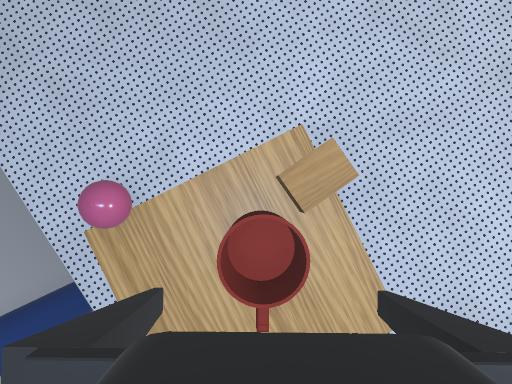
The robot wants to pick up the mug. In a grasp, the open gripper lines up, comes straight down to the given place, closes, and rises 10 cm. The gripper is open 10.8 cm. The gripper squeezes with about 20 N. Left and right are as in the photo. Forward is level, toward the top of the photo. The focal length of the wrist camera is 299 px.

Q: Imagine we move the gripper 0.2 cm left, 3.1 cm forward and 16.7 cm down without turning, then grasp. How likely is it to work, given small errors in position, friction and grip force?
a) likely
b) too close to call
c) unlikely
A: c

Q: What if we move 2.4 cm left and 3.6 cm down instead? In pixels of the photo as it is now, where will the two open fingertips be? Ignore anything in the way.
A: (142, 279) and (315, 281)

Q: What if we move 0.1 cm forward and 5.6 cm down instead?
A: (187, 270) and (343, 272)

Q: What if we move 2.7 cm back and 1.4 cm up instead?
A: (154, 369) and (390, 372)
